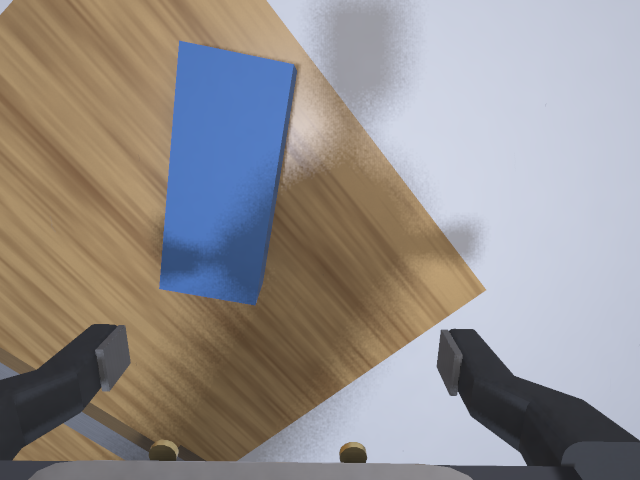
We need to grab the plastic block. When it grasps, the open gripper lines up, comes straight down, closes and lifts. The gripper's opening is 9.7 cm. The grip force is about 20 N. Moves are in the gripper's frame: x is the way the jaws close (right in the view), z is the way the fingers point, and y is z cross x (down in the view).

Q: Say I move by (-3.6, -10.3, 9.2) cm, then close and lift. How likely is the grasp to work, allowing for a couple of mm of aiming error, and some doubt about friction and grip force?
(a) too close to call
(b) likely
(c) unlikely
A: c

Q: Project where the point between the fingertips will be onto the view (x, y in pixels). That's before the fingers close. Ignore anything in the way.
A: (218, 34)

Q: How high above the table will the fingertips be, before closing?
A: 0.7 cm
